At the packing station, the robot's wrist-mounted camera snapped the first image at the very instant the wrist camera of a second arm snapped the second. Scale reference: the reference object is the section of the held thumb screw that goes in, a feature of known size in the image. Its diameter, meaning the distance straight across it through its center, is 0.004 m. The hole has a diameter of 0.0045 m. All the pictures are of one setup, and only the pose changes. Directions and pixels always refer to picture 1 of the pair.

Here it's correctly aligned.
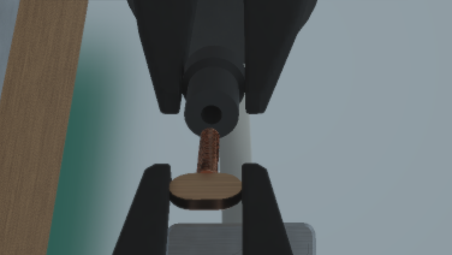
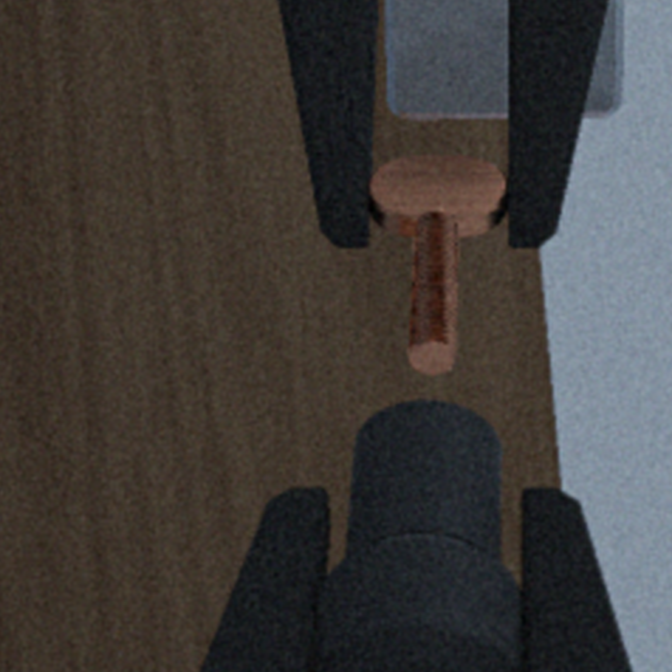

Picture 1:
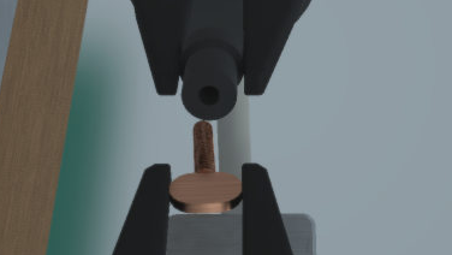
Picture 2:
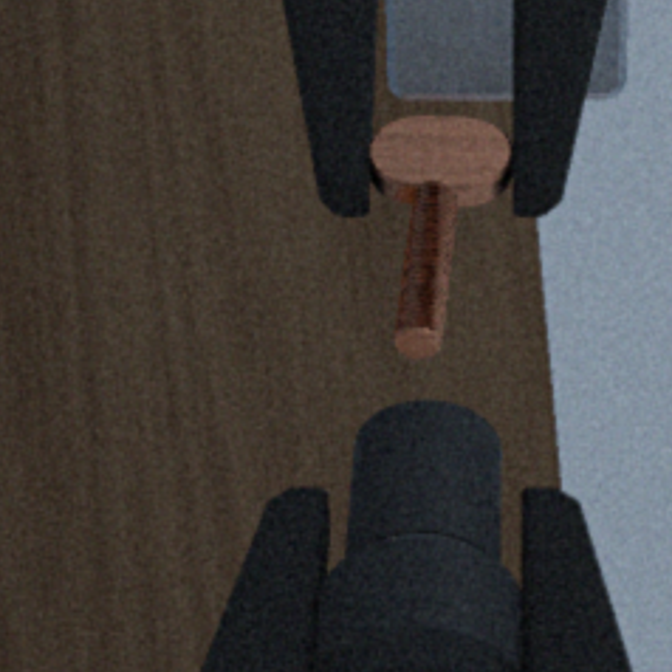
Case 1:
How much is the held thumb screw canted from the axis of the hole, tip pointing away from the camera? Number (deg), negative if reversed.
-6

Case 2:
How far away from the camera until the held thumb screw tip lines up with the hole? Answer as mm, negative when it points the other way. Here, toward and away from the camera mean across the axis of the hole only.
-3
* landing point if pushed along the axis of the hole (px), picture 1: (204, 110)
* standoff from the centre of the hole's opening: 8 mm

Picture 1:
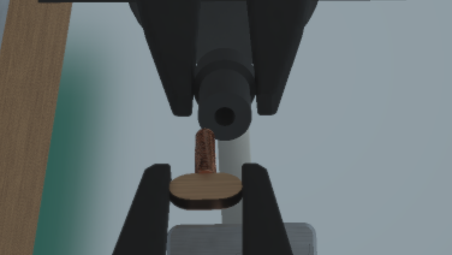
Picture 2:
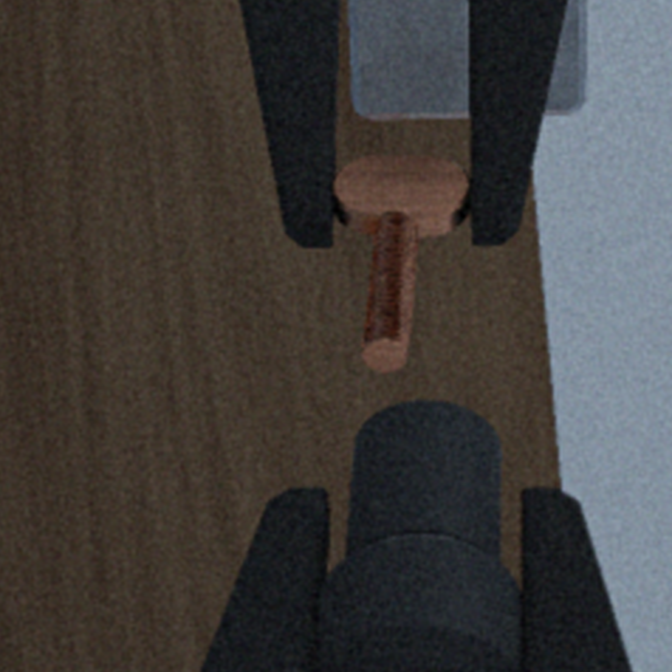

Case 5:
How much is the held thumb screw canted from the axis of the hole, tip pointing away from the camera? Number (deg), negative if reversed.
0

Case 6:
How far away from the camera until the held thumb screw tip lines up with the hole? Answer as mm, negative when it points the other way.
1
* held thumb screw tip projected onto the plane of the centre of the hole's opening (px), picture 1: (205, 112)
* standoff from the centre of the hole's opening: 11 mm

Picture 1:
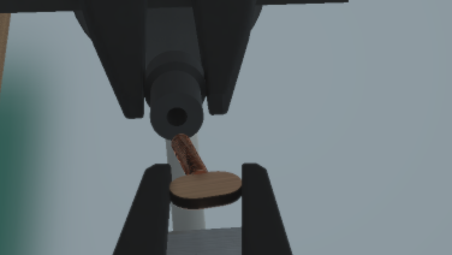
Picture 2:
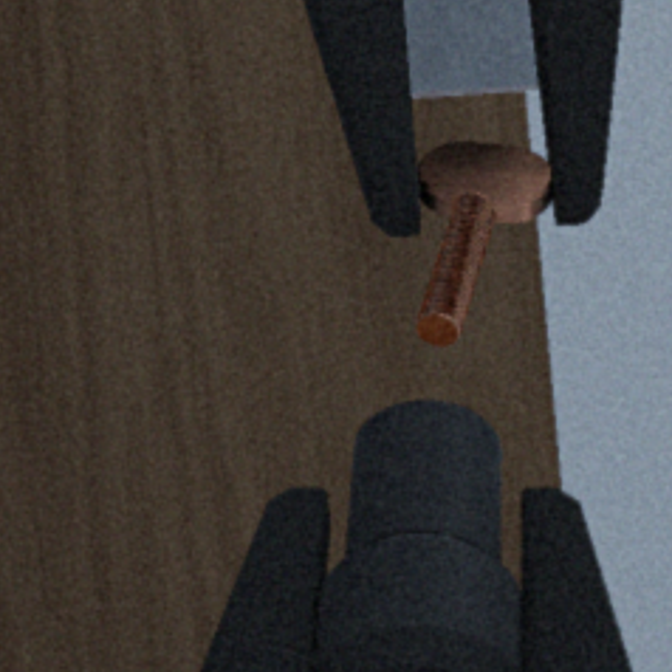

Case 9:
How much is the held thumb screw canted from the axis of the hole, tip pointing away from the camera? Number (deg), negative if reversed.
2

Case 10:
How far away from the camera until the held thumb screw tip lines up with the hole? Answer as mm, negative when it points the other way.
1
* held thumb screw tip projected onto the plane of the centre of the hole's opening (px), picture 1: (178, 112)
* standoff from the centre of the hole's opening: 14 mm

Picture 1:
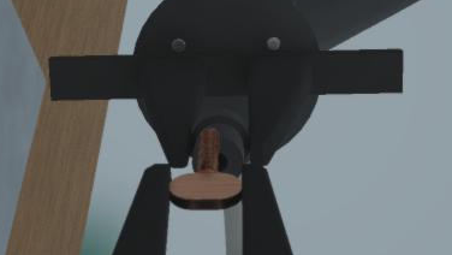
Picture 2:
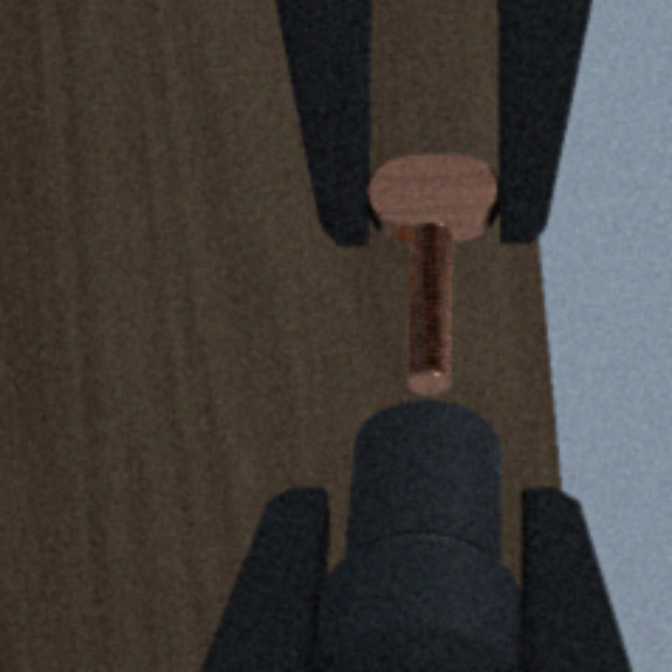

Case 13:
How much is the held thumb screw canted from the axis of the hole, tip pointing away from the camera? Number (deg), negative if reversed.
-12

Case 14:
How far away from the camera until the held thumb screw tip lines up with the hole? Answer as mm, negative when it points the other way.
10
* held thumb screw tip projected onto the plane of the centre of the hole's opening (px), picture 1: (213, 116)
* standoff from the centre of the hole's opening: 17 mm

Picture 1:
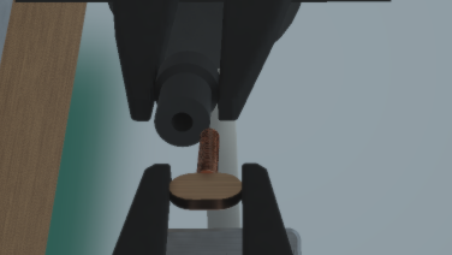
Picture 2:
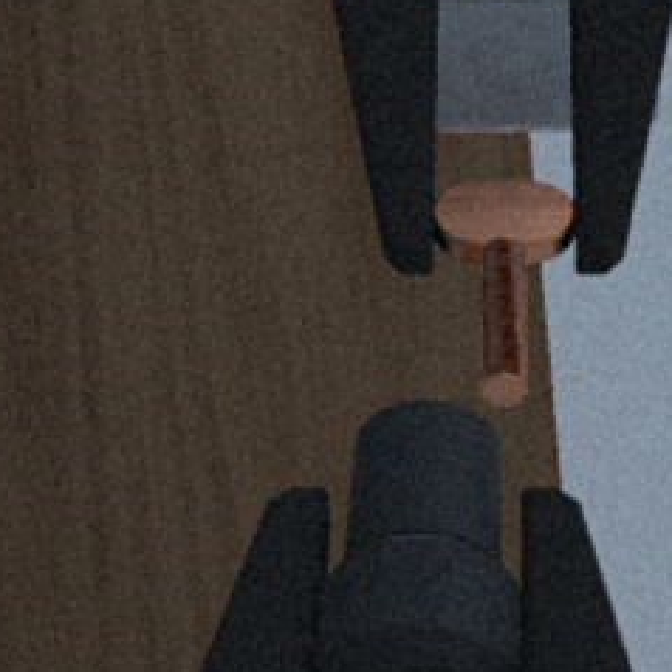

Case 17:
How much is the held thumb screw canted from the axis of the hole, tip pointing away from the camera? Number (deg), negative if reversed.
0
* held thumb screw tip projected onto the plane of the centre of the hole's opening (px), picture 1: (210, 122)
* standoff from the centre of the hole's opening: 6 mm
